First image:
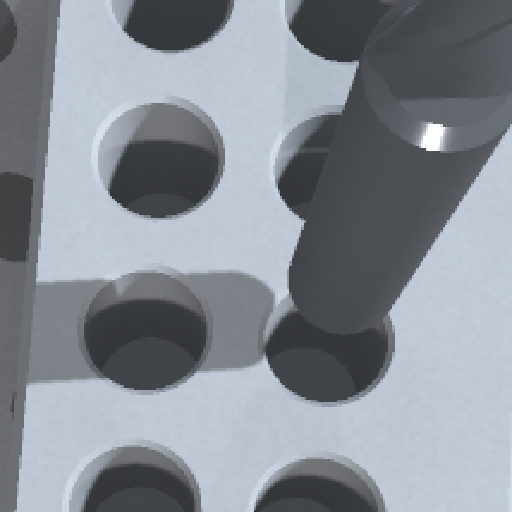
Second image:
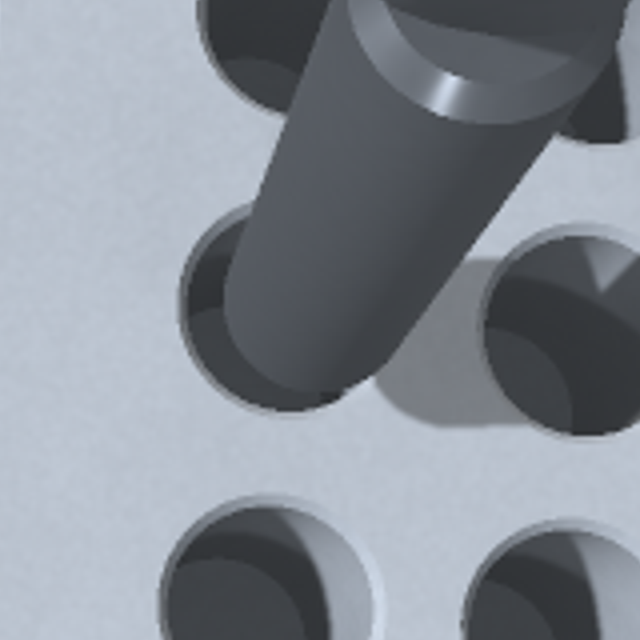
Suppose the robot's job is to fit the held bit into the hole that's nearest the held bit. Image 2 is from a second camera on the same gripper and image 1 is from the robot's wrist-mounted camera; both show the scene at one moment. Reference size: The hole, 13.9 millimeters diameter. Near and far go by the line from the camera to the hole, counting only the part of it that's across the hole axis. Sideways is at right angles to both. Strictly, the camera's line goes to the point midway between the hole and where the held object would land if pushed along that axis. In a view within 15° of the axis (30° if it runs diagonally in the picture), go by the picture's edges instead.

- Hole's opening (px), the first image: (326, 339)
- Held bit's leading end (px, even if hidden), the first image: (341, 284)
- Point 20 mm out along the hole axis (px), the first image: (353, 269)
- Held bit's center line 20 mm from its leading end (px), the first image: (381, 202)
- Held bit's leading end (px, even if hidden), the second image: (313, 307)
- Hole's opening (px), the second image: (290, 307)
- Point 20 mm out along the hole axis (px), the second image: (358, 204)
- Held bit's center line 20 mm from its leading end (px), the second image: (380, 184)
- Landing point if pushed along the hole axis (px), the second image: (284, 348)
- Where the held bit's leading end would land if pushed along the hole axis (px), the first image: (329, 315)

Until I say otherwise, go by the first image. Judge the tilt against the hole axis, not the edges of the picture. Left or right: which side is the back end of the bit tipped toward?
Right

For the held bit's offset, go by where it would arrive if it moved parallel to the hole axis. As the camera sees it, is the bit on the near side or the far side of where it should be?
the far side

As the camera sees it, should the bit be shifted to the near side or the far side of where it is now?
the near side

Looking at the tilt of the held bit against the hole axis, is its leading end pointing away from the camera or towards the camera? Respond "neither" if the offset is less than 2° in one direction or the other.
neither

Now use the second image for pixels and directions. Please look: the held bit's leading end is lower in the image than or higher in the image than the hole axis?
Lower

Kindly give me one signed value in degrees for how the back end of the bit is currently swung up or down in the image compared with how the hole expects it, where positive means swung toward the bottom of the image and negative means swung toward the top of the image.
-1.6°

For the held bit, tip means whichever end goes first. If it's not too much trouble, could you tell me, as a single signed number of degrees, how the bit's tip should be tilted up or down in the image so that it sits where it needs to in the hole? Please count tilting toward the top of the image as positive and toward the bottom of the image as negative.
+1.6°
